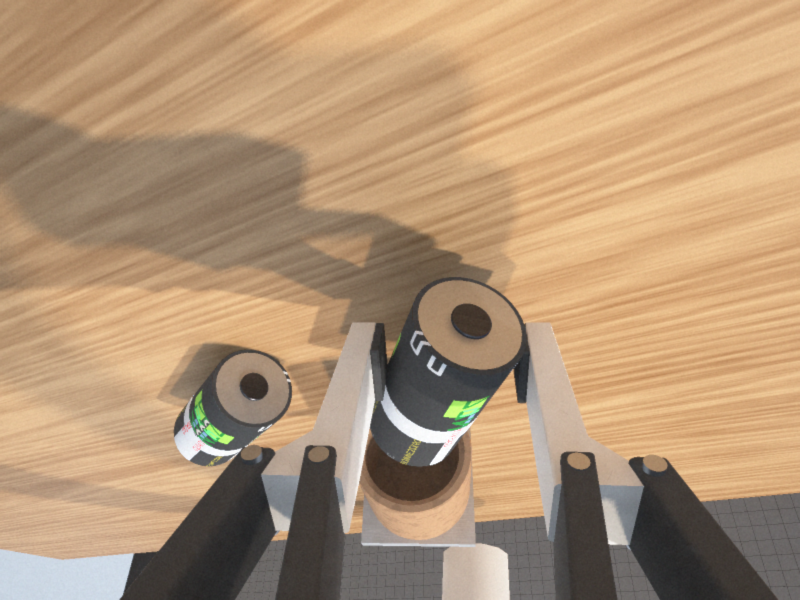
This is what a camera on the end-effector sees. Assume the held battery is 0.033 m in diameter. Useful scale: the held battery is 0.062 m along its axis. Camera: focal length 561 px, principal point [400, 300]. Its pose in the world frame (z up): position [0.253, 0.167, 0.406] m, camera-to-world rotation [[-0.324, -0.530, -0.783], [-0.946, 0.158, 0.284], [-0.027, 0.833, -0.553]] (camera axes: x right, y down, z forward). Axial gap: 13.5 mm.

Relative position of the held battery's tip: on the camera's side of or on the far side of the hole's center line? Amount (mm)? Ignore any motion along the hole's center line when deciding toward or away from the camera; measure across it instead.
5.4 mm to the far side

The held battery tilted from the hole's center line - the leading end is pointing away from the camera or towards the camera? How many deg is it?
2 degrees towards
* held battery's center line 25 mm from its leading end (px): [433, 387]
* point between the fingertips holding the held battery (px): [449, 347]

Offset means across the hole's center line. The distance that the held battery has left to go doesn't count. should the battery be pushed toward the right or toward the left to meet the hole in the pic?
toward the left

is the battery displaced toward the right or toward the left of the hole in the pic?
toward the right
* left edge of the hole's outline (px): [364, 459]
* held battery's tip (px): [413, 421]
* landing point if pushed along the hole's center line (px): [416, 435]
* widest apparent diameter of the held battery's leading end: 93 px
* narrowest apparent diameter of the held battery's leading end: 81 px

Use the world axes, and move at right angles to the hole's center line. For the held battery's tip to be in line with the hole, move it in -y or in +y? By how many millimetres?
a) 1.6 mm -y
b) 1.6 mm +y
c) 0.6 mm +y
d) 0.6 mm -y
b

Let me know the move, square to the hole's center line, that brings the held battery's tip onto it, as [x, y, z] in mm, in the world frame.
[0.4, 1.6, 5.8]

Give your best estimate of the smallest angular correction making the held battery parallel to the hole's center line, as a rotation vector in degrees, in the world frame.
[-1, -5, 18]

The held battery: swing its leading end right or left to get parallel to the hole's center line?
right

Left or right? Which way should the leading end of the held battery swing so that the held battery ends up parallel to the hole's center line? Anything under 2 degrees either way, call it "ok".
right

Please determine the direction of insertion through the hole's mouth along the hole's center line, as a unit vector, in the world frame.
[-0.97, 0.24, 0.00]
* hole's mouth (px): [411, 450]
